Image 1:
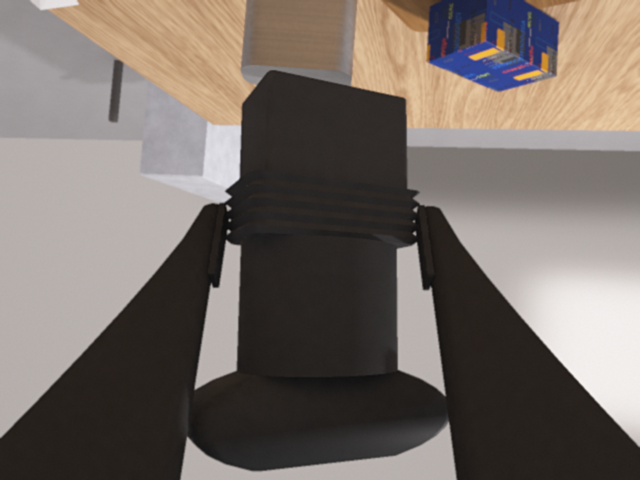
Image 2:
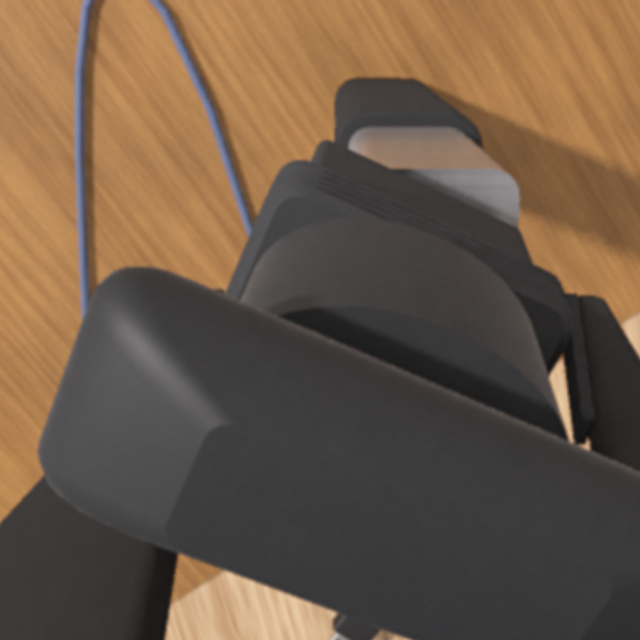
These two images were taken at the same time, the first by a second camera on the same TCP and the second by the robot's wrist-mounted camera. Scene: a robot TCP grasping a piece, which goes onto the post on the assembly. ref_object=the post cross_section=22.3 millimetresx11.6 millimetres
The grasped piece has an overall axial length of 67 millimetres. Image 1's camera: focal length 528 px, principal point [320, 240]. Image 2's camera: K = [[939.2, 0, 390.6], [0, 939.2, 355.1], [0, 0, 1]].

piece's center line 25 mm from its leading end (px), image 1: [321, 226]
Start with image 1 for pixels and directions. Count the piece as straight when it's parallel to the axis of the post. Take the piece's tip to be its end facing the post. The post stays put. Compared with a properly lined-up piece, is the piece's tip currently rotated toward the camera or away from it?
The tip is rotated 5° away from the camera.
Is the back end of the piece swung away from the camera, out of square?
No
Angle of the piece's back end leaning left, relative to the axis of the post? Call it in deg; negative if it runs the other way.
-3
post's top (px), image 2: [436, 212]
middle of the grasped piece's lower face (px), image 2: [395, 245]
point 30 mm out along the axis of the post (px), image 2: [464, 268]
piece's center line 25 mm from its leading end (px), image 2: [394, 318]
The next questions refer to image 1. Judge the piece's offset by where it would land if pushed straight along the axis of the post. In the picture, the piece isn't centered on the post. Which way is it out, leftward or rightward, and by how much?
Rightward, 5.6 mm
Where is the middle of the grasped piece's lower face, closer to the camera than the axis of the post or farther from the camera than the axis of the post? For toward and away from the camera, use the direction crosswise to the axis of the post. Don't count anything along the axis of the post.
closer
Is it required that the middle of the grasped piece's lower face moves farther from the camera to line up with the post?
yes
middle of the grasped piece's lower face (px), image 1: [323, 101]
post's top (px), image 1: [296, 78]
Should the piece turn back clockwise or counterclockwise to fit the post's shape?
counterclockwise
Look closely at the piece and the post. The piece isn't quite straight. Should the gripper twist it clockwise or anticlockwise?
anticlockwise
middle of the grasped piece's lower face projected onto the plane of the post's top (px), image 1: [324, 74]
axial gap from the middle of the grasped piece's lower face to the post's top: 5.3 mm
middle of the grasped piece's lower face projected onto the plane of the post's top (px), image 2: [393, 236]
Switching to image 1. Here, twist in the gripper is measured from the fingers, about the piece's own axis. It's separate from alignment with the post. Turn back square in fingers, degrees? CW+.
-25°
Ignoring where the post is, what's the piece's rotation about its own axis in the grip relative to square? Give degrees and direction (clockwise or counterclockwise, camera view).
25° clockwise
